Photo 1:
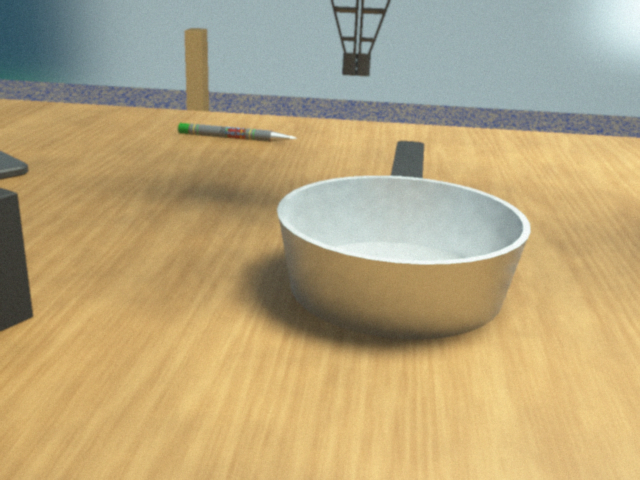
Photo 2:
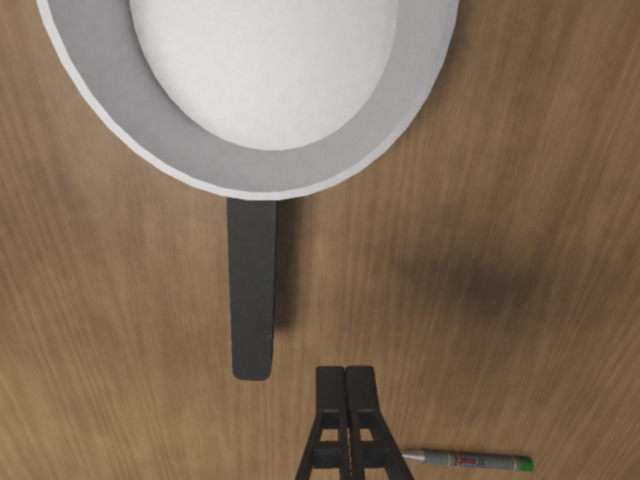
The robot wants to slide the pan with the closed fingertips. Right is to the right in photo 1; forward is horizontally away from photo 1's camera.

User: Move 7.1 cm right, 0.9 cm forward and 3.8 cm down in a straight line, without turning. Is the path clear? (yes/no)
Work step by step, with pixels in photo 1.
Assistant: Path of the gripper's tip: (355, 75) to (450, 130)
Height above the table: 10.4 cm to 6.6 cm
Nothing is in the way.
Answer: yes
